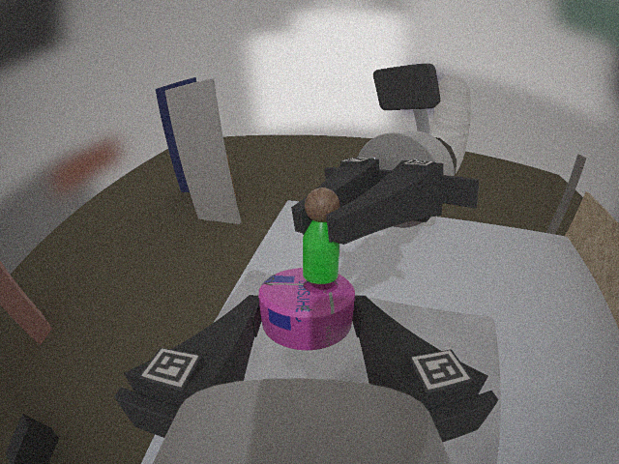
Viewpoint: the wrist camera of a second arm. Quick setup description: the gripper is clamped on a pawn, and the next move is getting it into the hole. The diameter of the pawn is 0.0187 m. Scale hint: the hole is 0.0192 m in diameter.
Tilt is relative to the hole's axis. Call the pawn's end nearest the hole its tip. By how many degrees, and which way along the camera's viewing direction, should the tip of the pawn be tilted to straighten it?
3° toward the camera
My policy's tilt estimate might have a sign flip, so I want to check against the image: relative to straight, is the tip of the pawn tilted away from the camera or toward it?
The tip is tilted away from the camera.
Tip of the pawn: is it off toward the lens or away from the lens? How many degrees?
Away from the lens, 3°
